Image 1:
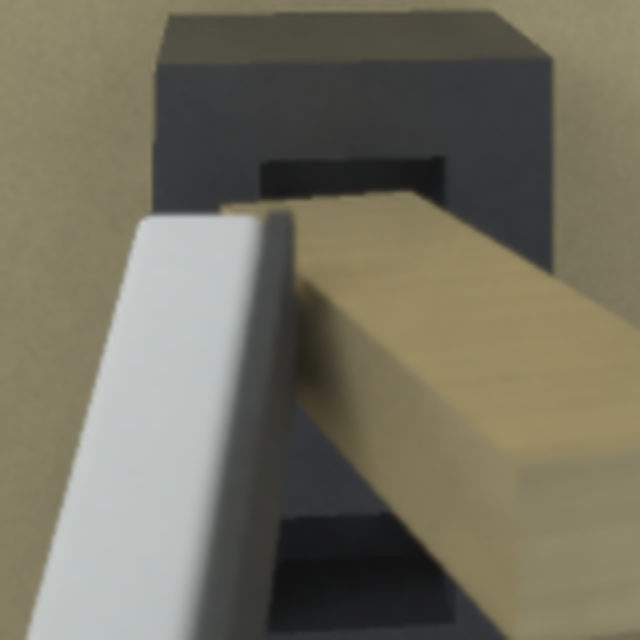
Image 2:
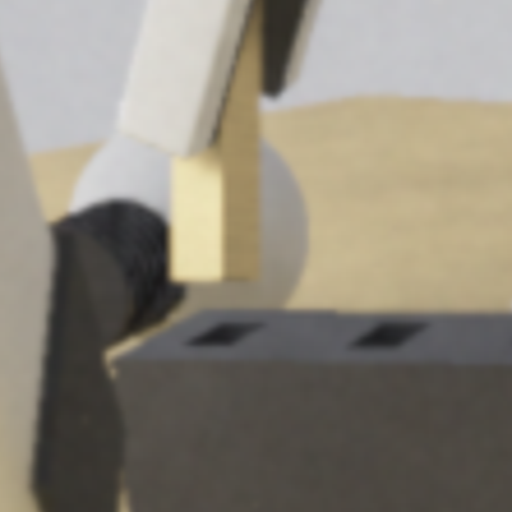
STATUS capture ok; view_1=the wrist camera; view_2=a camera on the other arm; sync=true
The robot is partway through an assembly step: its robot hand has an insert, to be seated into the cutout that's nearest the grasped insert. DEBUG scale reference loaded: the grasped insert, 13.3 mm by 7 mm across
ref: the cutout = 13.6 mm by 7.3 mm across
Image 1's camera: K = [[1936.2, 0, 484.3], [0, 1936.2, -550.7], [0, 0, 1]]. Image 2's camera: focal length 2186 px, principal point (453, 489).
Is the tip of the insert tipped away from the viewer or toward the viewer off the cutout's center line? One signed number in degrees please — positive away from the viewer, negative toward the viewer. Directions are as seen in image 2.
-12

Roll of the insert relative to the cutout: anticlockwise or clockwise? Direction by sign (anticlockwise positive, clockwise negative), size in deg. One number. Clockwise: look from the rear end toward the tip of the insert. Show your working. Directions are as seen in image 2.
Across its tip, its midline runs from (194, 279) to (241, 279)
Matched to the cutout, that would run from (194, 279) to (241, 279)
So it's rolled about 0°
=> 0

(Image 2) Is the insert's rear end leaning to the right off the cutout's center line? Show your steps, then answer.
Tip at (217, 279)
10 mm back along its center line: (217, 205)
If it were straight, that would be at (210, 206)
The difference has a component of 7.3 px to the right
At about 7.43 px/mm, that's 7.3 / 7.43 = 1.0 mm
Its rear end leans asin(1.0 / 10) = 6° that way, so its tip points to the left
=> Yes

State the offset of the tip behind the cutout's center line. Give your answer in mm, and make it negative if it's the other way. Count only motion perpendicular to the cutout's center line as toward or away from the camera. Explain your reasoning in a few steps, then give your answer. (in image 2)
Tip at (217, 279), cutout at (226, 333)
Gap along the axis ≈ 8.2 mm
Pushed straight in, it lands at (223, 338)
Its miss has a component of 4.9 px toward the viewer
Scale that way ≈ 1.58 px/mm
Offset = 4.9 / 1.58 = 3.1 mm
=> -3.1
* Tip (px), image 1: (317, 252)
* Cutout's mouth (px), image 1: (353, 211)
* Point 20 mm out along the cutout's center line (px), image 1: (373, 277)
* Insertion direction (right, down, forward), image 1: [-0.13, 0.18, 0.98]
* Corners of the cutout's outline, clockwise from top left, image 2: (181, 345), (222, 322), (269, 322), (230, 345)
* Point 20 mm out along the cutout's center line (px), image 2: (211, 190)
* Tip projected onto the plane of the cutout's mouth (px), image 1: (312, 226)

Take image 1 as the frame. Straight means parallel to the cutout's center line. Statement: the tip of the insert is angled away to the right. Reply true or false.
false

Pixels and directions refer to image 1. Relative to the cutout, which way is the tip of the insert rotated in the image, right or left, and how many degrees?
Left, 13 degrees
